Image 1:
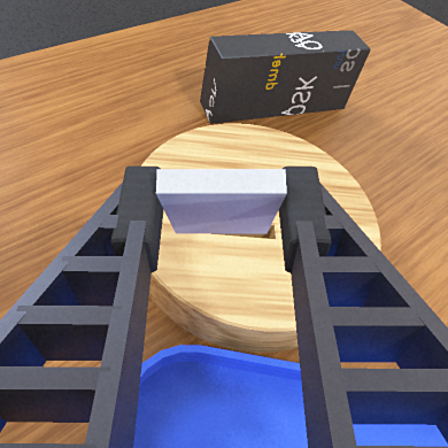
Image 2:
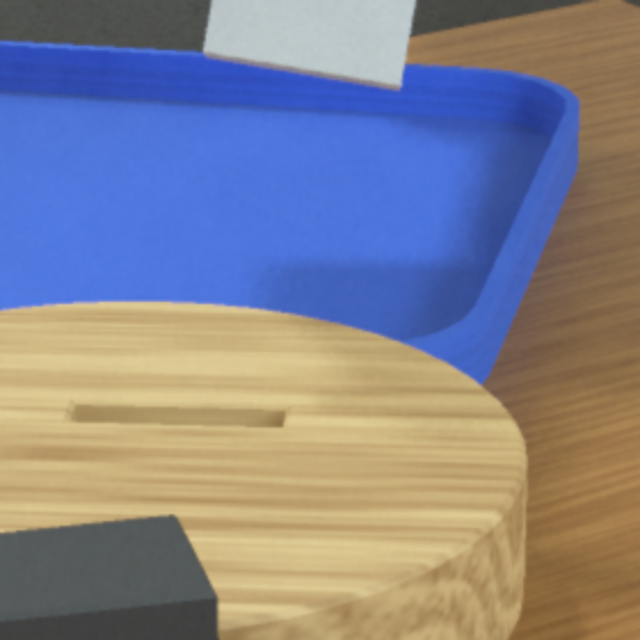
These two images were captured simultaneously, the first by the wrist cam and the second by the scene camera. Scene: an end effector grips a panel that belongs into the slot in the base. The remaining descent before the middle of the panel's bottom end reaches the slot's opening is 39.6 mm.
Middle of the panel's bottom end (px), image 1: (221, 225)
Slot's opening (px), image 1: (241, 228)
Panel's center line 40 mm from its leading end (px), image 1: (221, 187)
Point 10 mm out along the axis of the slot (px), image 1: (245, 213)
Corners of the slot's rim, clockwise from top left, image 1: (206, 218), (274, 224), (276, 238), (206, 232)
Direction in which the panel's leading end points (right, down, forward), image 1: [0.01, 0.32, 0.95]
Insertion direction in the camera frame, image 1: [-0.15, 0.67, 0.72]
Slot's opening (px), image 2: (177, 412)
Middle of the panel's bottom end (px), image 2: (302, 71)
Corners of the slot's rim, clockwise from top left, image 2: (75, 400), (286, 405), (282, 425), (67, 420)
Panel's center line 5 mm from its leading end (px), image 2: (308, 35)
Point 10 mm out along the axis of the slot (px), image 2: (175, 344)
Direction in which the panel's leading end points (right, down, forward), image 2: [-0.17, 0.98, 0.06]
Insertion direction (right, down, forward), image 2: [0.01, 0.89, 0.46]
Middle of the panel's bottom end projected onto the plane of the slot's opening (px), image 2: (303, 339)
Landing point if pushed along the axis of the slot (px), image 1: (204, 288)
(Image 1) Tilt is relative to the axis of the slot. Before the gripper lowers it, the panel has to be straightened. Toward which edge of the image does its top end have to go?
Right
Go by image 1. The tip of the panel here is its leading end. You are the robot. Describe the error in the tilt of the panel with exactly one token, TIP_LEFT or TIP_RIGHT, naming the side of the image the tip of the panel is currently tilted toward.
TIP_RIGHT
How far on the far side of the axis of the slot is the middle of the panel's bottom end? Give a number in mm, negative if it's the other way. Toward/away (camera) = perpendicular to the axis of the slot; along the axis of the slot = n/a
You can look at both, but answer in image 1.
-31.5
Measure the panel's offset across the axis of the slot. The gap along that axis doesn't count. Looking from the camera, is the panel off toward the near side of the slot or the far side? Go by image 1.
Near side
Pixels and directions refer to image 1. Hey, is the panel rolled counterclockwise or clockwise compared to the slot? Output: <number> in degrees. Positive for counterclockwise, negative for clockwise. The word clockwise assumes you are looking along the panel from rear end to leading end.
+1.1
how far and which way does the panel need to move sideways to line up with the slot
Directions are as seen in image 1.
7.1 mm right
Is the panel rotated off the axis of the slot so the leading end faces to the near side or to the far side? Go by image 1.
Far side
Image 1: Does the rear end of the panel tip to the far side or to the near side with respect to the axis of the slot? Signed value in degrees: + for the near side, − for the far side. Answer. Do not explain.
+25.6
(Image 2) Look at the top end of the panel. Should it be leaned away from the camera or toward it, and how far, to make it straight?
Toward the camera, 23.4 degrees
